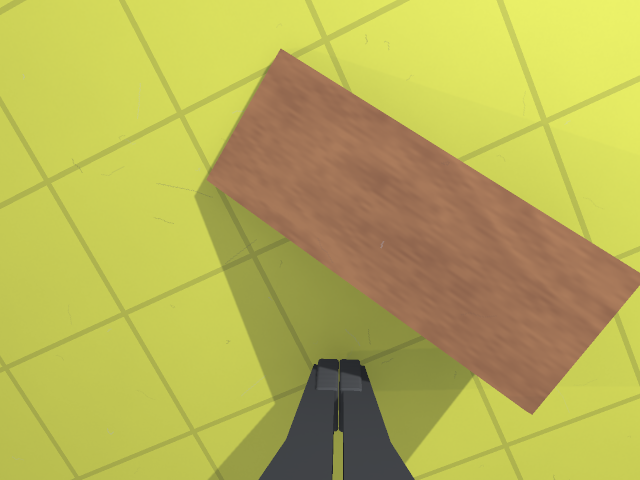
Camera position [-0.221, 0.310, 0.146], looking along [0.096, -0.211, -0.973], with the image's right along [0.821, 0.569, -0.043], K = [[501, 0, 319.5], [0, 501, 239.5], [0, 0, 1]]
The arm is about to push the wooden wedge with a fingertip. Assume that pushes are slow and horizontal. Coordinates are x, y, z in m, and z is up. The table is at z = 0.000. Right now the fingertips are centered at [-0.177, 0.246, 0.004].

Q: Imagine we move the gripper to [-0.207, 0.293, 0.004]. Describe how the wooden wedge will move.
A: It slides, and turns clockwise by about 30° (seen from above).

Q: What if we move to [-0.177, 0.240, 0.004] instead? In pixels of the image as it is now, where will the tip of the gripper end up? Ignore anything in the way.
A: [327, 393]

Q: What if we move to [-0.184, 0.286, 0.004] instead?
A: [400, 263]

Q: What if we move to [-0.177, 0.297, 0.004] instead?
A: [441, 247]

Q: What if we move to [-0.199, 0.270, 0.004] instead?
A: [325, 278]

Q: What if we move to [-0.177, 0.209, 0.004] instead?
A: [274, 461]
